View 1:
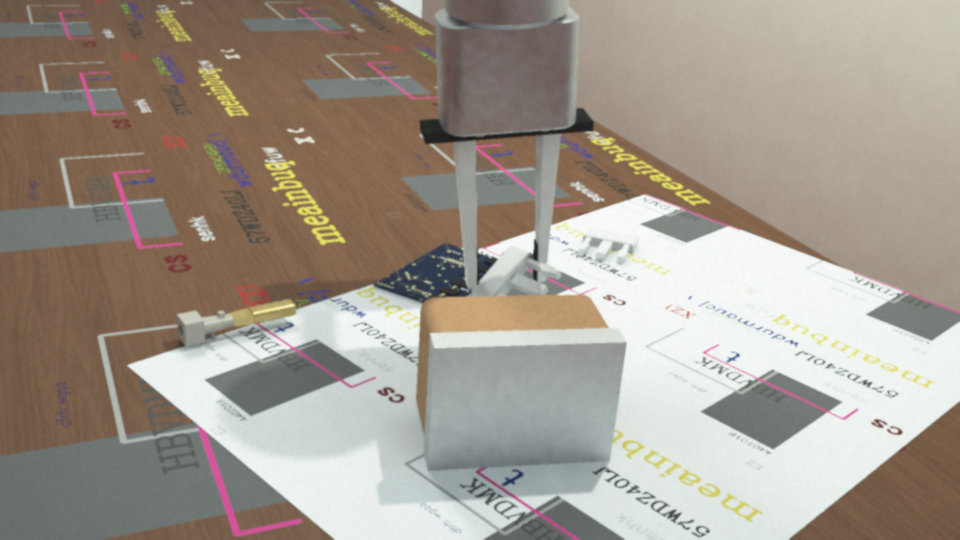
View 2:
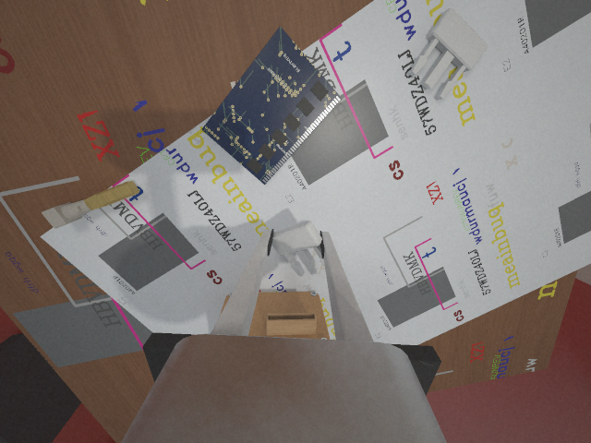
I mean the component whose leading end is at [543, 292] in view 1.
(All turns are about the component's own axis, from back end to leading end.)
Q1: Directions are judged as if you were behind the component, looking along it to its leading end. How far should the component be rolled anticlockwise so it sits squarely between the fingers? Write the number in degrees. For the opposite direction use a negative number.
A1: 28.6
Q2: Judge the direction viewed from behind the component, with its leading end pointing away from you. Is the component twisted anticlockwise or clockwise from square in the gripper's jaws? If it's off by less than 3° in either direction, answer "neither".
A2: Clockwise
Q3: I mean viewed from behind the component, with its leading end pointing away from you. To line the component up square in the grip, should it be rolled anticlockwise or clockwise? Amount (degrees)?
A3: Anticlockwise, 28.6°
